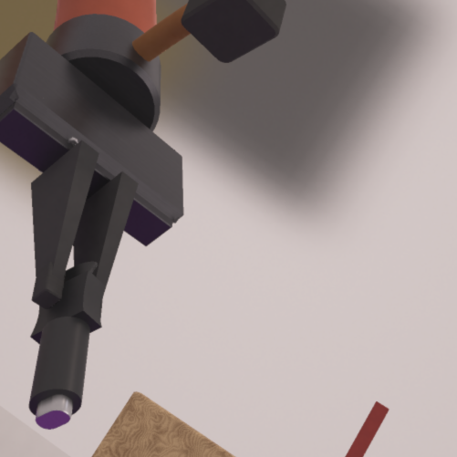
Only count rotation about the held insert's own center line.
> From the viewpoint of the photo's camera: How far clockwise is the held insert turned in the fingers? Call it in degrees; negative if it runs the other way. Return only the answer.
11
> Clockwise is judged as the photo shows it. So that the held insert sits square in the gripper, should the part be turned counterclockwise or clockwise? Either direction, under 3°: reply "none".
counterclockwise
